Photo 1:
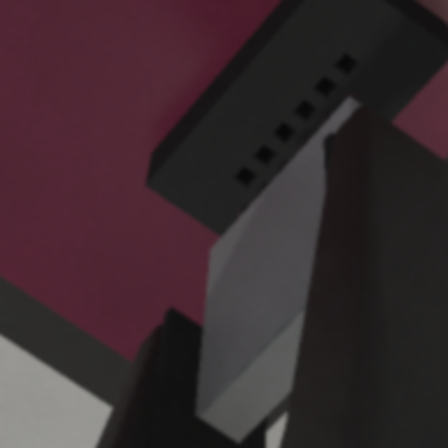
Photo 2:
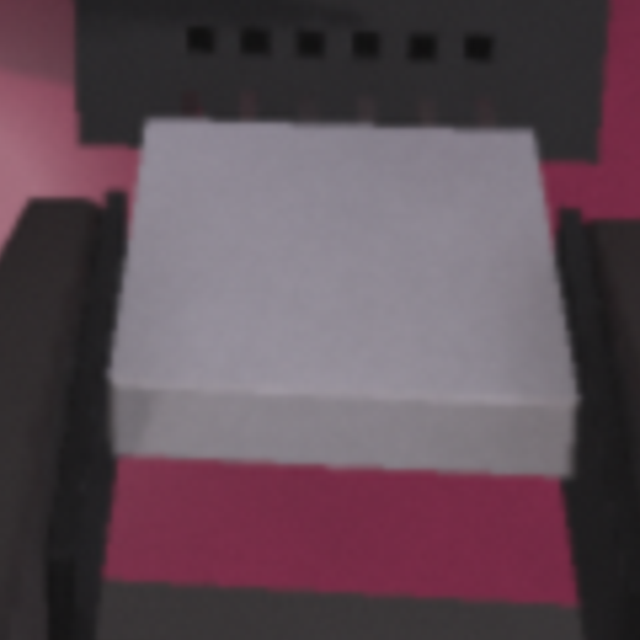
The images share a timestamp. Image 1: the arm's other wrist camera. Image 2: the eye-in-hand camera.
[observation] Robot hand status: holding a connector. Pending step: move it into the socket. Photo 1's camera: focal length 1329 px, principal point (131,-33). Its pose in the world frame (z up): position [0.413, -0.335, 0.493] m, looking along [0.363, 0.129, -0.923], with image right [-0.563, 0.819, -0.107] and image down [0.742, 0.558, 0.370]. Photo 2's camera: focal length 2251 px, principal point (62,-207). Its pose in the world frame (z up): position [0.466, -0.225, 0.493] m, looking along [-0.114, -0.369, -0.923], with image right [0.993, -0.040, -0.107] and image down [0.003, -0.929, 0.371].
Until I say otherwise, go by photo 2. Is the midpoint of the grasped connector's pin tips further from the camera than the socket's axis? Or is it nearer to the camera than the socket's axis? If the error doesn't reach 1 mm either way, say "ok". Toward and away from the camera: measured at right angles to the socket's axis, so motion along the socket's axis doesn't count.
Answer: ok
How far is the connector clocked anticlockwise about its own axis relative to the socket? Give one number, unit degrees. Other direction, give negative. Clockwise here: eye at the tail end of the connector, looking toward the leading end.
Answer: 0.0
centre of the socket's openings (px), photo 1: (295,121)
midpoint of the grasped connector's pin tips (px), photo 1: (295,153)
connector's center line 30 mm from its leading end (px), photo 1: (298,337)
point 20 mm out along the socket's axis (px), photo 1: (296,223)
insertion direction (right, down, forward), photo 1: [0.11, -0.37, 0.92]
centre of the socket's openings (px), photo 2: (337,45)
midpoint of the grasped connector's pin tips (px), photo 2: (336,102)
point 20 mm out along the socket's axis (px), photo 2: (339,217)
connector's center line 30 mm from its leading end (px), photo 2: (339,412)
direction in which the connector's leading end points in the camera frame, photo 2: [0.11, -0.37, 0.92]
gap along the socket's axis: 7 mm
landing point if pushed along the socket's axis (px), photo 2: (335,46)
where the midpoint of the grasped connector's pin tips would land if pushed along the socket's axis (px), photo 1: (295,120)
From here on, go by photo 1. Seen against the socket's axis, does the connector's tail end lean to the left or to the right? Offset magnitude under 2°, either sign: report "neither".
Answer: neither
